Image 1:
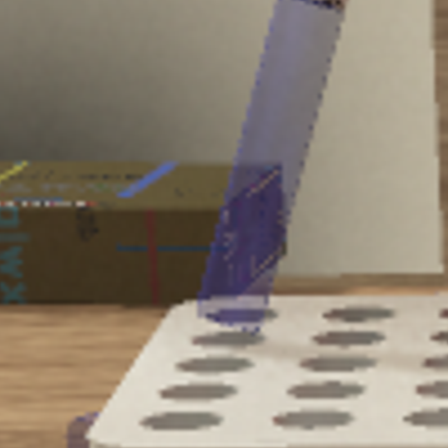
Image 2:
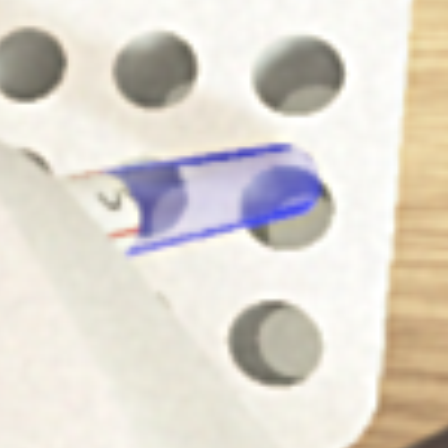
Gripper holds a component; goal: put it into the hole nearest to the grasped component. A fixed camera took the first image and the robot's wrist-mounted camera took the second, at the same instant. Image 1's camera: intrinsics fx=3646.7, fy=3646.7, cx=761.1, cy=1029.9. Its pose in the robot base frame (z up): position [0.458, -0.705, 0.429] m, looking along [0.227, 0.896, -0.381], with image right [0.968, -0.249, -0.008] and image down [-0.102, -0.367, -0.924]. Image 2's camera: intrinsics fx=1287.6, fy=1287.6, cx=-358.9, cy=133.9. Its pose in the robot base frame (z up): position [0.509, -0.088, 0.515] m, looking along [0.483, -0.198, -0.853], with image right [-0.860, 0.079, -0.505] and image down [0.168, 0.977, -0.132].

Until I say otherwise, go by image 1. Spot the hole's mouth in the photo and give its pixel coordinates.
(229, 339)
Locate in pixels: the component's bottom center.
(226, 325)
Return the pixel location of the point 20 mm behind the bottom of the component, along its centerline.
(258, 203)
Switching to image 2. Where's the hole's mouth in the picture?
(286, 208)
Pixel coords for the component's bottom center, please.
(284, 179)
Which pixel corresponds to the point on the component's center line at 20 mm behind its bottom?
(222, 192)
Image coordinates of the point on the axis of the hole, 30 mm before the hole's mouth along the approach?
(267, 188)
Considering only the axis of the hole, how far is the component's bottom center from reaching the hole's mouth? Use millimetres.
3 mm
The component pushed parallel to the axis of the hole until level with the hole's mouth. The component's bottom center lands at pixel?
(286, 182)
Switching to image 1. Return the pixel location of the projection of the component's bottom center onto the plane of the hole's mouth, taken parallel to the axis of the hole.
(227, 344)
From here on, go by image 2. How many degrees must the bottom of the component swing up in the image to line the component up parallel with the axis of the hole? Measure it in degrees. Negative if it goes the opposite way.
-9.1
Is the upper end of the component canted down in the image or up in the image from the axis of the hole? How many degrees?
9.1 deg down
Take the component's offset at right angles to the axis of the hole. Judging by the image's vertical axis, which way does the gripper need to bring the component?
Down
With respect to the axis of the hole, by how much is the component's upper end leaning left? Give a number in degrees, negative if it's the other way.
18.6
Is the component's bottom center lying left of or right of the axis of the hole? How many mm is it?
0 mm
